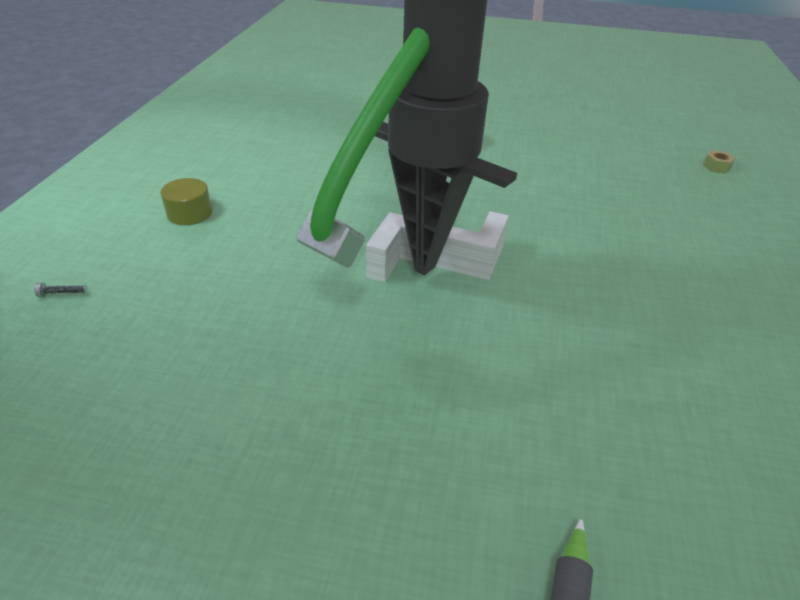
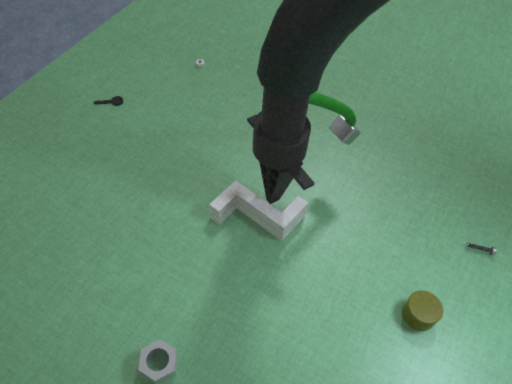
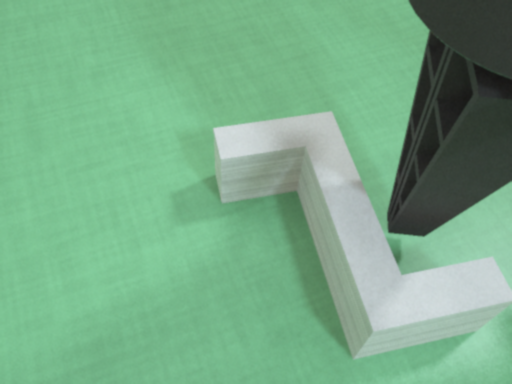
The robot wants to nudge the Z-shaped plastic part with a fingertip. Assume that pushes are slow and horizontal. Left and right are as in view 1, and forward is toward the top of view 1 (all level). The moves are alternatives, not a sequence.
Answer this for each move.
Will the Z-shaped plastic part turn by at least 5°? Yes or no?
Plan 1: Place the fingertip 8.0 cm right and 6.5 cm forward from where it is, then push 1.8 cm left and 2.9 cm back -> Yes
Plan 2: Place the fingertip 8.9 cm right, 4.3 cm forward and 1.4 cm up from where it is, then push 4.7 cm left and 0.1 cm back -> Yes
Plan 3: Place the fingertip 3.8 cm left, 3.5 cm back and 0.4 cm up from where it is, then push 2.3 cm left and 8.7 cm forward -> Yes
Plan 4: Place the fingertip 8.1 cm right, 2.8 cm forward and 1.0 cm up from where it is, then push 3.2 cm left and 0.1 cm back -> No
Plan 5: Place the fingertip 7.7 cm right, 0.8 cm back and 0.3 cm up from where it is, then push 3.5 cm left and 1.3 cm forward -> No
